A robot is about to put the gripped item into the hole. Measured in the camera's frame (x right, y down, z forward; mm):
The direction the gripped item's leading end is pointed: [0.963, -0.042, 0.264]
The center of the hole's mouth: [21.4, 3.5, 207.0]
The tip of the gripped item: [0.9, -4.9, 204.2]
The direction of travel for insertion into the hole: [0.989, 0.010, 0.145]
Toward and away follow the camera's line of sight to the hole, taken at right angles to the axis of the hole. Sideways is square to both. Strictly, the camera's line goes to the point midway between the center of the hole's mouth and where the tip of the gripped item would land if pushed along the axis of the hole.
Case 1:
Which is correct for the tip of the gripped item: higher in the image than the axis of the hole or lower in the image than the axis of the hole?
higher
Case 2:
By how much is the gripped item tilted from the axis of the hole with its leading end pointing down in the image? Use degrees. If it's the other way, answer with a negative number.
-2.9
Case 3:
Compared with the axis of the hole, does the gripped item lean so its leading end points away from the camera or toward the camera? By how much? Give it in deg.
7.0° away
